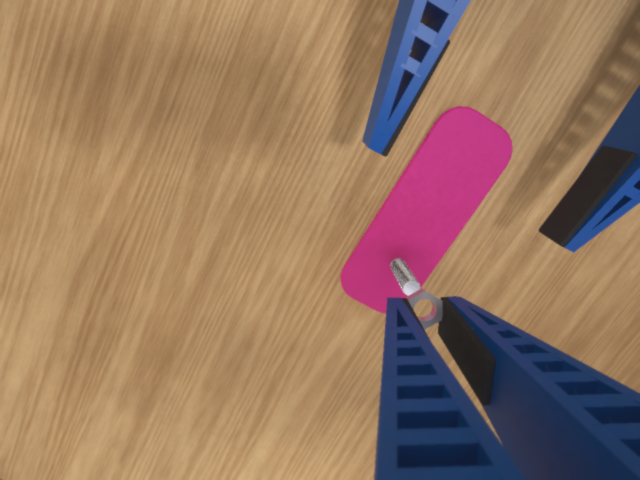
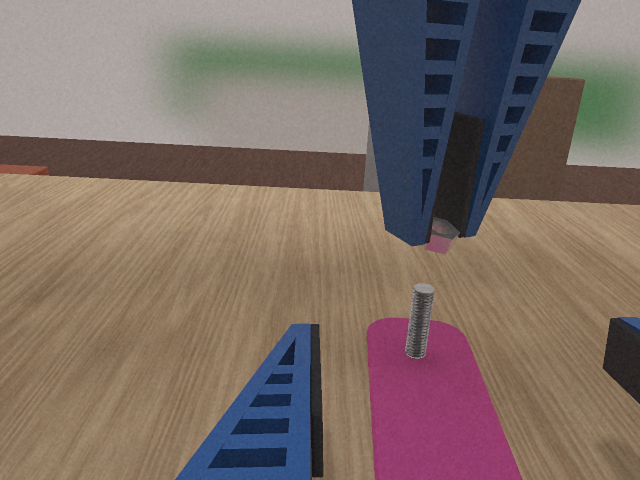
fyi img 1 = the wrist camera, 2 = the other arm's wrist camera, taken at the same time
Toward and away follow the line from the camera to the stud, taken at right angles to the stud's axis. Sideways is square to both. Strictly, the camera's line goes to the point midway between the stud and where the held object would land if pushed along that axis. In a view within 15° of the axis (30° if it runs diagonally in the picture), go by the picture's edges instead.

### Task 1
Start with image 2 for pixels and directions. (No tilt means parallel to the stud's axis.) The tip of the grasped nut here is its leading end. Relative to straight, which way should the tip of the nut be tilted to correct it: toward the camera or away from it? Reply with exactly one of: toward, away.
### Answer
toward

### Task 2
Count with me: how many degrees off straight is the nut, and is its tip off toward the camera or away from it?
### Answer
8.9 degrees, away from the camera.

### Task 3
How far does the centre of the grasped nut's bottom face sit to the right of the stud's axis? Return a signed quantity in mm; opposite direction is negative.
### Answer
0.6

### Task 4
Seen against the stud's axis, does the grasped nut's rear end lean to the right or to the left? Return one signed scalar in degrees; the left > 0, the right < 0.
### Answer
-13.6
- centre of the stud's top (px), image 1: (411, 288)
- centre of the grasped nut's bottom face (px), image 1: (421, 306)
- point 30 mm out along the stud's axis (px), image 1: (441, 337)
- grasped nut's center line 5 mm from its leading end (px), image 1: (425, 310)
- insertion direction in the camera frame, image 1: [-0.02, -0.29, 0.96]
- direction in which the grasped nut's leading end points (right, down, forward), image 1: [0.06, -0.02, 1.00]
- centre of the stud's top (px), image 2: (424, 287)
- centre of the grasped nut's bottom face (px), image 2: (432, 242)
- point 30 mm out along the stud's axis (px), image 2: (438, 182)
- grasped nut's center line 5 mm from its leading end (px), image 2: (439, 227)
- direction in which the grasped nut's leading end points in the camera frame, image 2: [-0.24, 0.81, 0.53]
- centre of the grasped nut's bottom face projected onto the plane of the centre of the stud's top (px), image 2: (426, 288)
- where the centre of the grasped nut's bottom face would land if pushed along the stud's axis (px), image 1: (410, 287)
